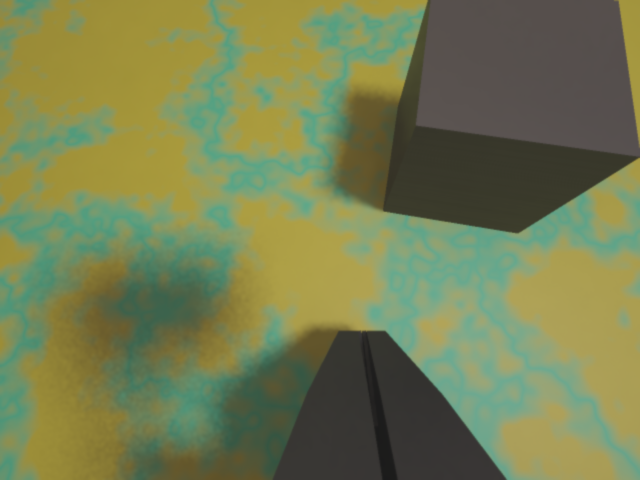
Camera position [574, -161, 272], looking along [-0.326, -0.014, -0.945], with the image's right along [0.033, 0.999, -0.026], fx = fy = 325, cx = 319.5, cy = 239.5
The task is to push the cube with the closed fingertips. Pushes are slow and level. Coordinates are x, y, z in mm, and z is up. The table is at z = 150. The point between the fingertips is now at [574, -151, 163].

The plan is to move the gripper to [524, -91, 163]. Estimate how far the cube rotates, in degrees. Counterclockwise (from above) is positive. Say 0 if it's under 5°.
20

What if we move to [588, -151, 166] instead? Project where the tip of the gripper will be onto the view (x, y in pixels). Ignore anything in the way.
[365, 401]

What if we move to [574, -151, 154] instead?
[357, 349]
